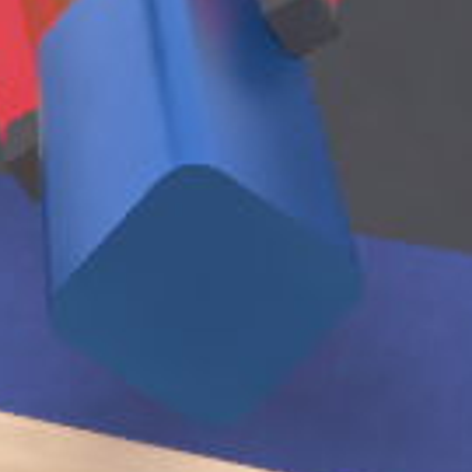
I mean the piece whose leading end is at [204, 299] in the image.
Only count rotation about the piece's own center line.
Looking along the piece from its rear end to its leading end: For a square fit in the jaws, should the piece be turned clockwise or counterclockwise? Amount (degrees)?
Counterclockwise, 20°

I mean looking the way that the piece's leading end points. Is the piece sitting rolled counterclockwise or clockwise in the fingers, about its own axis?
Clockwise
